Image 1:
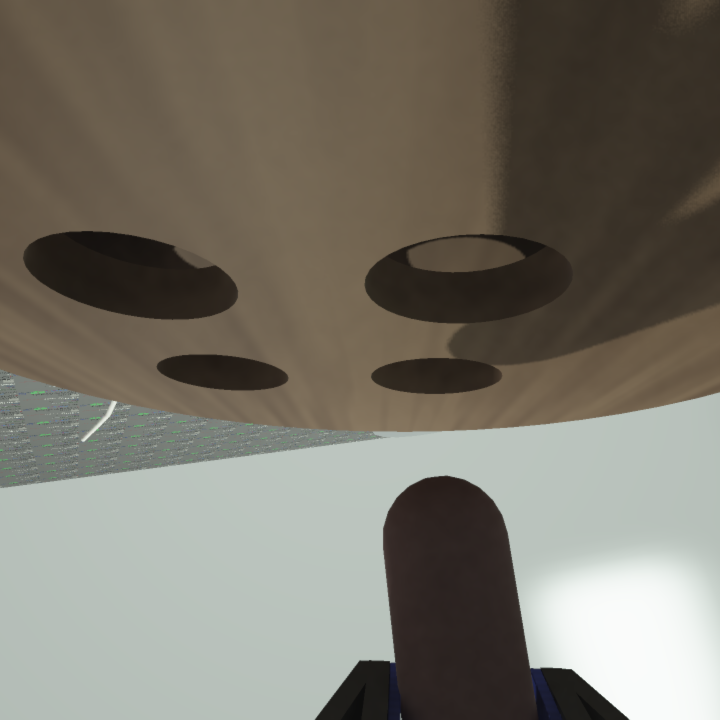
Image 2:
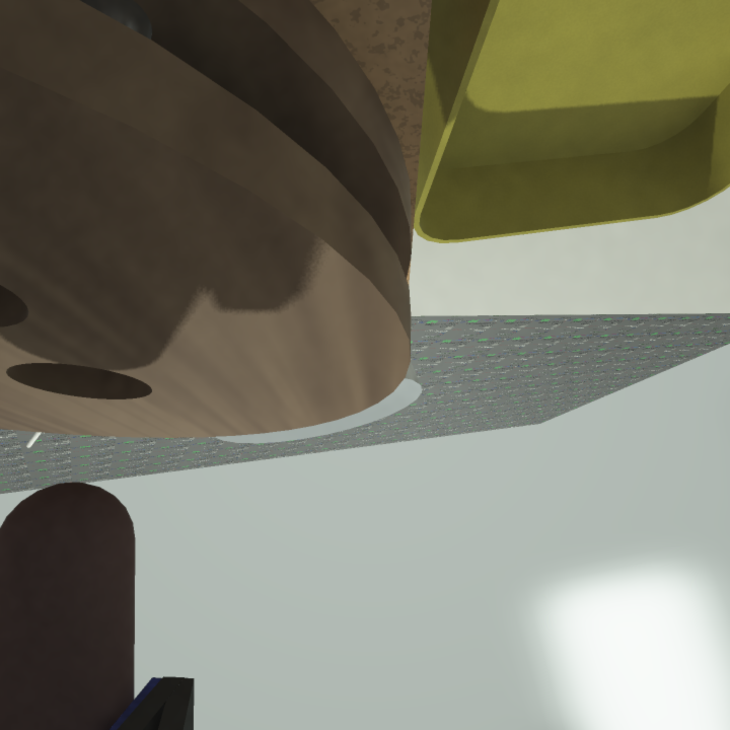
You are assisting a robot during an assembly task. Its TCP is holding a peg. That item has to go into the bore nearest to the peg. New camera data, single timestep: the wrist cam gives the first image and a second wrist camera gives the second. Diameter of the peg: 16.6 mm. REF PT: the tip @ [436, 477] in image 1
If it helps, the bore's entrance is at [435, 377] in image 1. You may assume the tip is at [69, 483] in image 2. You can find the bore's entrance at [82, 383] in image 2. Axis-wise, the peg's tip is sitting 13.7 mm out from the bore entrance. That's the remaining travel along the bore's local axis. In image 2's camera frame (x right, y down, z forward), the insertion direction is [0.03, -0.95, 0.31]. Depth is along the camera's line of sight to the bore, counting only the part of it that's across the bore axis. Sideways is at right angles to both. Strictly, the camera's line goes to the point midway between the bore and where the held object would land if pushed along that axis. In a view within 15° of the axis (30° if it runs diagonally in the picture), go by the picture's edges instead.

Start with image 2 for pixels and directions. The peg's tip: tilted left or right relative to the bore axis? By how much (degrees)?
left, 8°
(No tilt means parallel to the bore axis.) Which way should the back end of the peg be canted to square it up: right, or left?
It should be canted left.
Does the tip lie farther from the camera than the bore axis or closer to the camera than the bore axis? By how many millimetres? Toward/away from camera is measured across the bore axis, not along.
farther, 1.2 mm
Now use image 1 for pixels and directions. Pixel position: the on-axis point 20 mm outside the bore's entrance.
[437, 524]
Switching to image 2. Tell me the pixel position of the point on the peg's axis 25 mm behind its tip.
[61, 689]
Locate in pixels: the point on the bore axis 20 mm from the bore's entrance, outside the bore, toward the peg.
[54, 531]
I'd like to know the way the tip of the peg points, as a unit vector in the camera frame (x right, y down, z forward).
[-0.10, -0.96, 0.27]
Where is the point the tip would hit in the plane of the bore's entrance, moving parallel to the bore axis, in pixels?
[87, 385]
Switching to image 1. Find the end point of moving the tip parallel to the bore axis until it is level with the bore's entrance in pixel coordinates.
[434, 380]
